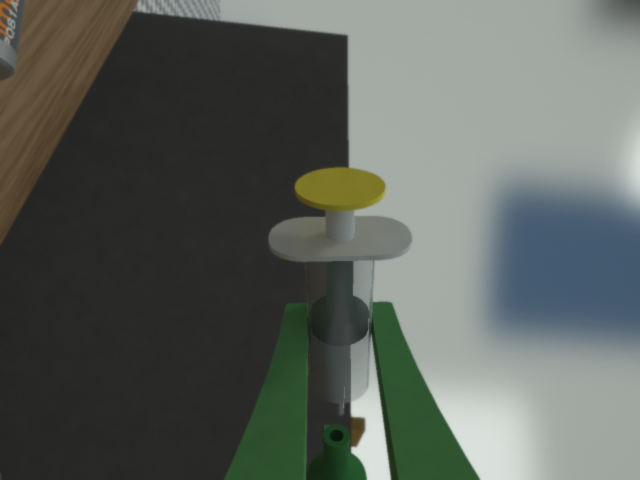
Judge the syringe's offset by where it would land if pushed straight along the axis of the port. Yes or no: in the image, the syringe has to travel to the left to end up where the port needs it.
Yes
